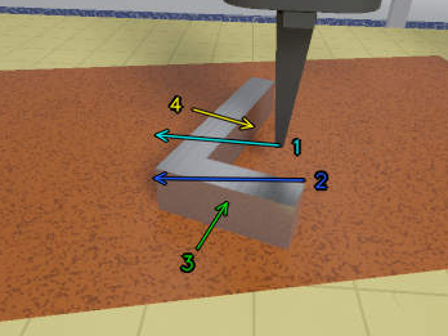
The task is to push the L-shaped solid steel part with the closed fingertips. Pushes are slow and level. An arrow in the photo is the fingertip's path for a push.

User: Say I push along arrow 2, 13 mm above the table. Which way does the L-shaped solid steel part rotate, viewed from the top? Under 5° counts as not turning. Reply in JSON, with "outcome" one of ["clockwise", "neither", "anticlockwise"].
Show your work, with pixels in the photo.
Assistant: The push goes from (303, 180) to (154, 178).
In the photo, it goes mostly left.
The center of mass is at (231, 149).
The push's line passes below the center of mass.
Pushing left, below the center of mass, turns it clockwise.
Answer: {"outcome": "clockwise"}
